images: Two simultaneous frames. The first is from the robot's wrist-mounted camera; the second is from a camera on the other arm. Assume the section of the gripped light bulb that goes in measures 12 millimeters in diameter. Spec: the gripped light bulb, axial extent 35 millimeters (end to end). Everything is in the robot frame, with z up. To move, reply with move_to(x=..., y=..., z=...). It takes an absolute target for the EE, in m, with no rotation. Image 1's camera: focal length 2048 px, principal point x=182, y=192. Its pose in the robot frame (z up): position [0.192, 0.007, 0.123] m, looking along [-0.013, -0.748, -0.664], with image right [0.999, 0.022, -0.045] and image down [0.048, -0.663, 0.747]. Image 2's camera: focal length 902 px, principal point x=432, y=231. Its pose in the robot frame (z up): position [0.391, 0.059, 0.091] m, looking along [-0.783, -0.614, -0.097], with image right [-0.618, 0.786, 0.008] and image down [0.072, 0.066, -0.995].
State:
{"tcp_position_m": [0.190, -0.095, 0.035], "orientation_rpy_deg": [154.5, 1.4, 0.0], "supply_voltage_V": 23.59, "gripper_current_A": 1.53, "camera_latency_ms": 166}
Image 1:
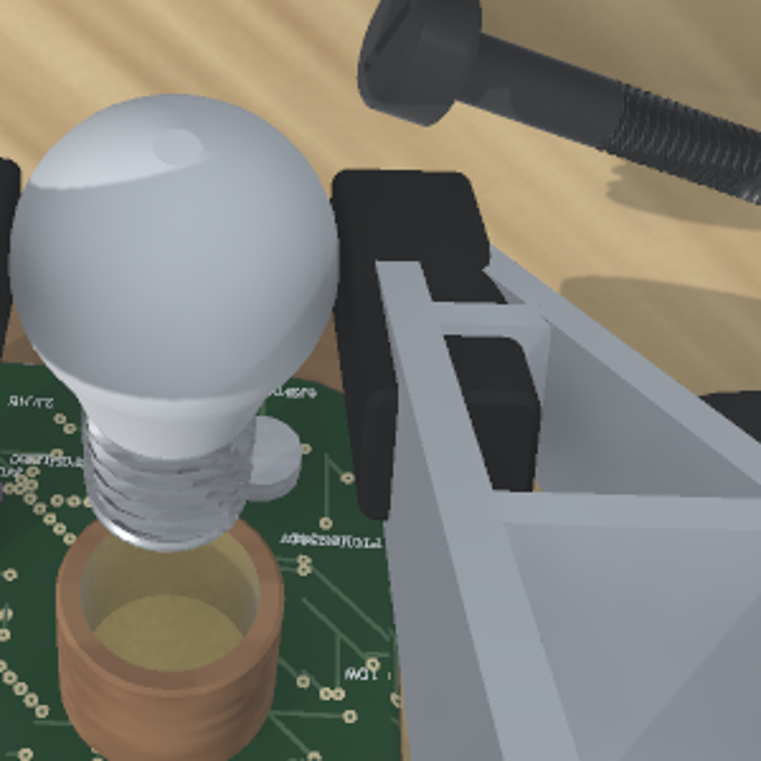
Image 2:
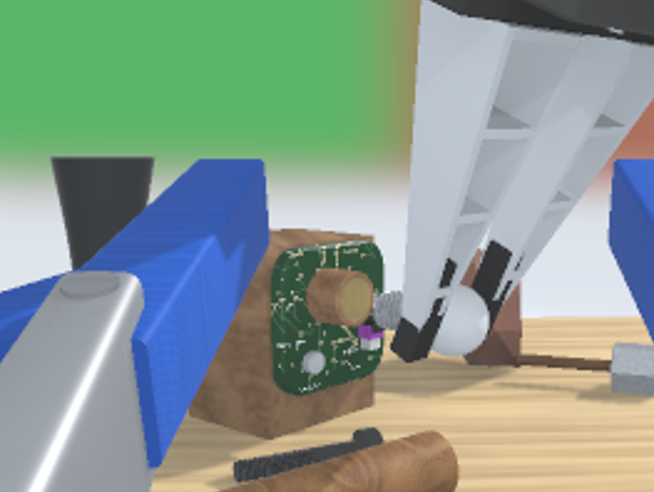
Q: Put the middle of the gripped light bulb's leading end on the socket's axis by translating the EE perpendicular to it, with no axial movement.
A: move_to(x=0.190, y=-0.095, z=0.037)
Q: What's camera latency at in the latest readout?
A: 166 ms
